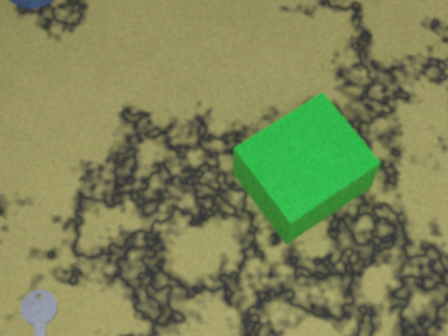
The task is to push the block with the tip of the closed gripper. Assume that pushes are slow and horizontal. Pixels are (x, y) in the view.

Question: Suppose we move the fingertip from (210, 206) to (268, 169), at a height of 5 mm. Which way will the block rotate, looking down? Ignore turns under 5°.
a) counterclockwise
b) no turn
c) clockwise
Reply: c
